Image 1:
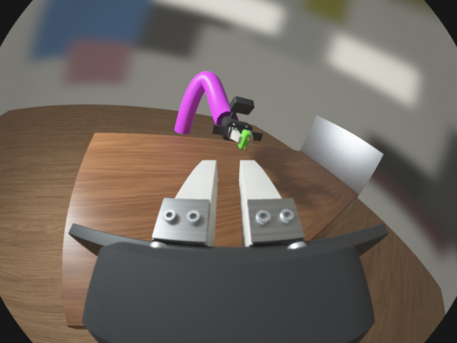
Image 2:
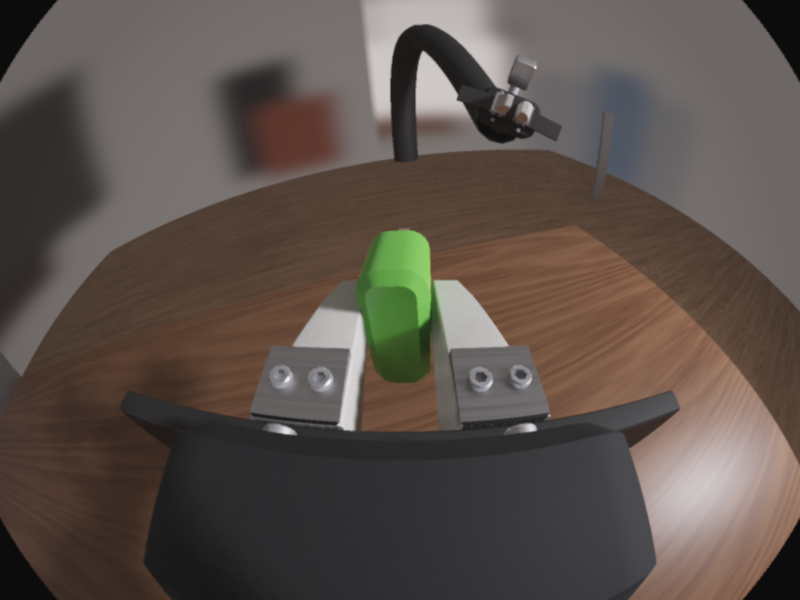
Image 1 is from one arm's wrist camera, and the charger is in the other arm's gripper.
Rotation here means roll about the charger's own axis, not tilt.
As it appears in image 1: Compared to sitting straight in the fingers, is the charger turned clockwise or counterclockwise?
Clockwise
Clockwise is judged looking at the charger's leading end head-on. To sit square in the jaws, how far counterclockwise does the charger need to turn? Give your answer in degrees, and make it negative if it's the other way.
5
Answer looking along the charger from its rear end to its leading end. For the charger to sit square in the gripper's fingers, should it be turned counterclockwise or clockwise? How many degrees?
5° clockwise
